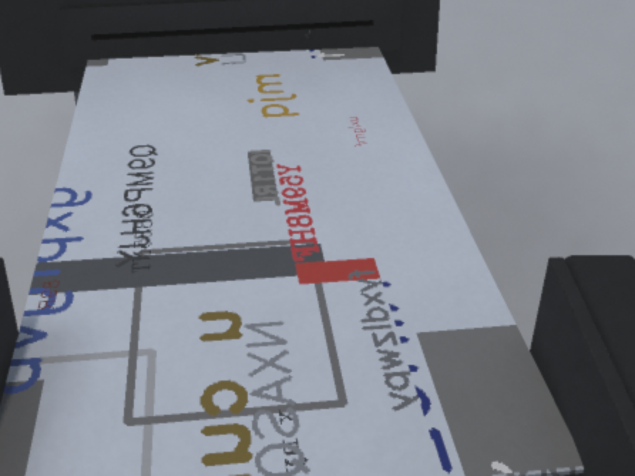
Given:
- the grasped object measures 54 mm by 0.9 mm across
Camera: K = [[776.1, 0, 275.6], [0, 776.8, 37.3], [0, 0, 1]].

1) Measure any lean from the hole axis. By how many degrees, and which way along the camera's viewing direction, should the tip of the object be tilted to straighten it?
2° away from the camera
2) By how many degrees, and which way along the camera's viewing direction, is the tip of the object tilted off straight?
2° toward the camera
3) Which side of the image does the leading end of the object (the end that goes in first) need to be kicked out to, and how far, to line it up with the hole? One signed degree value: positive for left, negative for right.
-2°
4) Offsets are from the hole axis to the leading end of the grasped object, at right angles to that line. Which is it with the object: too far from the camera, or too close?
Too far from the camera, 2.4 mm.
